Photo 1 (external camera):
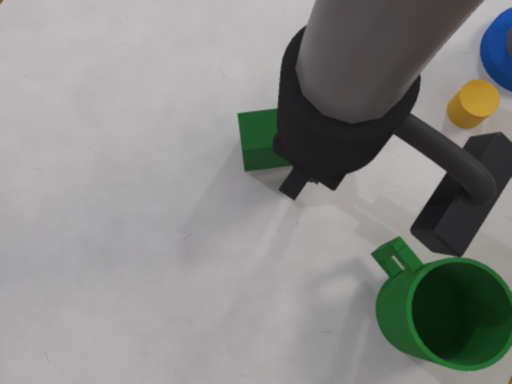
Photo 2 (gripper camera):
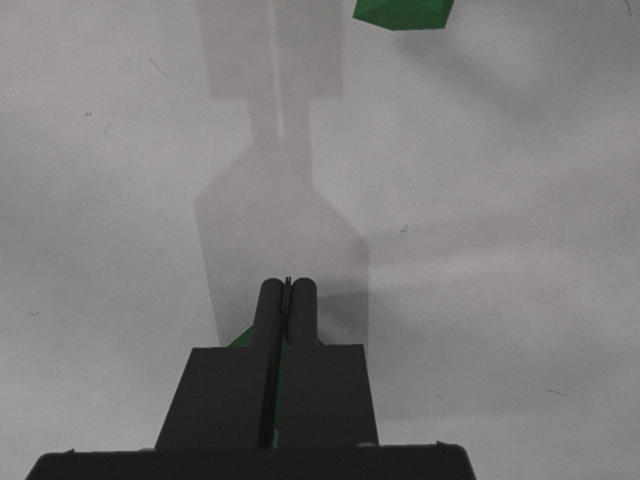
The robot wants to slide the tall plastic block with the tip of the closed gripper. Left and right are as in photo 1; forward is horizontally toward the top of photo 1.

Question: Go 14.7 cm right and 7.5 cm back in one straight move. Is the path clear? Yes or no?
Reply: Yes
